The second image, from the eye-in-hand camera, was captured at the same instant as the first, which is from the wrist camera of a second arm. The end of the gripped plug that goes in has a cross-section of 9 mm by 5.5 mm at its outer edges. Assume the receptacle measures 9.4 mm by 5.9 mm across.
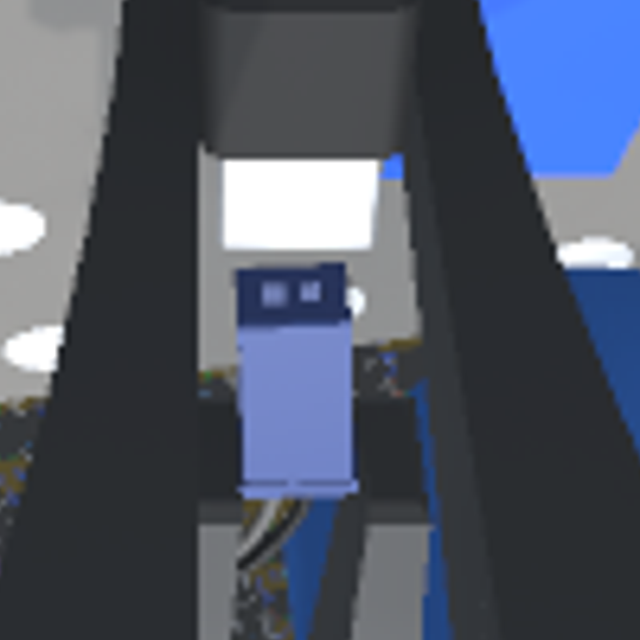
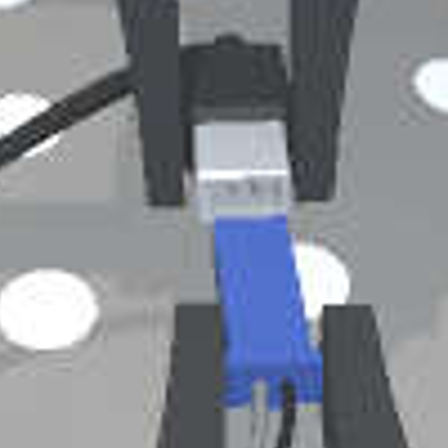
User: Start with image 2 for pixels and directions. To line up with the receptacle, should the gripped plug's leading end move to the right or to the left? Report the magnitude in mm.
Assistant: 0.2 mm left
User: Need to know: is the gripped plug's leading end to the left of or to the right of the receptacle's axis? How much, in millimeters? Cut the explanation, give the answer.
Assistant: 0.2 mm right
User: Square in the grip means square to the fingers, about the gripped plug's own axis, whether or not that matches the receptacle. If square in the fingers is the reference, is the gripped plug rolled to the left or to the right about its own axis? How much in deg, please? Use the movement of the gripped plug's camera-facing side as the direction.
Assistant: 0°
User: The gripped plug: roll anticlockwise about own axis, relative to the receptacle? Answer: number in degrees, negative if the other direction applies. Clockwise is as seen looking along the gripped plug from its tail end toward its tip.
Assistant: -2
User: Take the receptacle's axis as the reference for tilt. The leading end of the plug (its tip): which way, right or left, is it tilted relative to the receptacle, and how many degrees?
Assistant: Left, 2°
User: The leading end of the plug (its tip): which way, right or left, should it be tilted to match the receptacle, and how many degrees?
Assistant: Right, 2°
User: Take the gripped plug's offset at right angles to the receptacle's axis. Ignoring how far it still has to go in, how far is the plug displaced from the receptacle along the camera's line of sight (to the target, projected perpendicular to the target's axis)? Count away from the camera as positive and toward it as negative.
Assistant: -2.0 mm
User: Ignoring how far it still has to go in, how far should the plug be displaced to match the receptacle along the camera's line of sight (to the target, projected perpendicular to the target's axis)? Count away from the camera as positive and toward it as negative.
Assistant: +2.0 mm
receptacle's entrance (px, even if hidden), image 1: [294, 202]
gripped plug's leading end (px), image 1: [292, 293]
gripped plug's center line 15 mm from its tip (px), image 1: [294, 398]
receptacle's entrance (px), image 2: [243, 199]
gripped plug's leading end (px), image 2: [248, 233]
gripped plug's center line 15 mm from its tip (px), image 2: [262, 318]
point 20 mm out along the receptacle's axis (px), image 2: [254, 307]
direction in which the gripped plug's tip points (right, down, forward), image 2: [-0.06, -0.50, 0.86]
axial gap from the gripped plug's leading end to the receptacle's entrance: 9.0 mm
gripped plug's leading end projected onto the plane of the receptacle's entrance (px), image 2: [244, 187]
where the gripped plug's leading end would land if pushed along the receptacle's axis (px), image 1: [295, 224]
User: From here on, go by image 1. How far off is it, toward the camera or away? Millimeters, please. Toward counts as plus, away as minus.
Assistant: +2.0 mm
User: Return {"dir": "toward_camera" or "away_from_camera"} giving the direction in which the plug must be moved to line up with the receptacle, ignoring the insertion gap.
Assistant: {"dir": "away_from_camera"}
